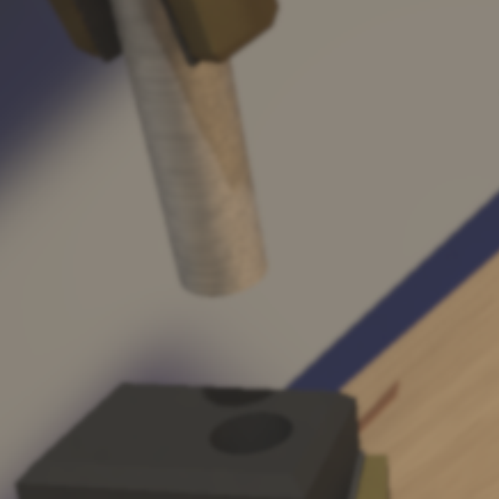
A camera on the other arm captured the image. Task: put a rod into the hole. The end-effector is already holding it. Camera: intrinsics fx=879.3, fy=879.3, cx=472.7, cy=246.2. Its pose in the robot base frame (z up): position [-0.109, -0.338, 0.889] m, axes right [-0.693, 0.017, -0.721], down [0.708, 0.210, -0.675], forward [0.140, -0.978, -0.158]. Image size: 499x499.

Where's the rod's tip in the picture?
(224, 271)
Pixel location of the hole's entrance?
(251, 432)
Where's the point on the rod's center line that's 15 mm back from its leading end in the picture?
(196, 140)
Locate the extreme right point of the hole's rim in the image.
(292, 425)
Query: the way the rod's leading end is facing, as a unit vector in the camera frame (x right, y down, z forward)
[0.02, 0.84, 0.54]
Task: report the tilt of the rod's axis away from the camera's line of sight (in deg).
57.5
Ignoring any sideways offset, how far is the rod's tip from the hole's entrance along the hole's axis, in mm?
19.5 mm
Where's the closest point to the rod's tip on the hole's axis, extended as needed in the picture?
(233, 267)
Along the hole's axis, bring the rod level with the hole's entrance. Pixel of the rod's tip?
(243, 438)
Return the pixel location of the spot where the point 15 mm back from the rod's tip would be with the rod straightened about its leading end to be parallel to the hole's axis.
(207, 127)
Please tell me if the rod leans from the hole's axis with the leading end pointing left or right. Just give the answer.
right
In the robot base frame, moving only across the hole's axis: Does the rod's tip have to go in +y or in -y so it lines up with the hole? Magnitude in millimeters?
1.2 mm -y
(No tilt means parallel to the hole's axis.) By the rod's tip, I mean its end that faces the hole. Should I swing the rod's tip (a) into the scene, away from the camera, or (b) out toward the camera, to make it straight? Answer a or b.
b
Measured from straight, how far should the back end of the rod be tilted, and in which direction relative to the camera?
13.9°, away from the camera
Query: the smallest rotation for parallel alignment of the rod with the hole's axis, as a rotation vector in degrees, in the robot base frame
[10, -1, 10]
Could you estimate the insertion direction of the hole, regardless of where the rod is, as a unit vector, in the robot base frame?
[0.70, -0.10, -0.70]
